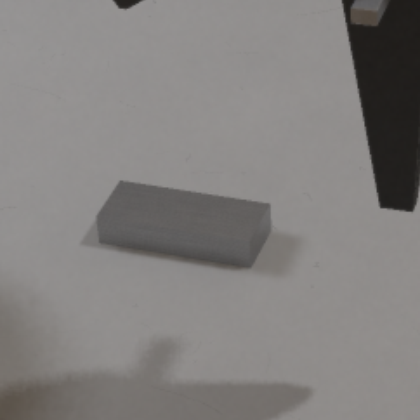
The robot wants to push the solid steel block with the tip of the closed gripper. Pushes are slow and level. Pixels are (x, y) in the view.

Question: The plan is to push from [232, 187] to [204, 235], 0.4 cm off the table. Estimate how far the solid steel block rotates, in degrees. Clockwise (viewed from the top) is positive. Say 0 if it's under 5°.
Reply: 21
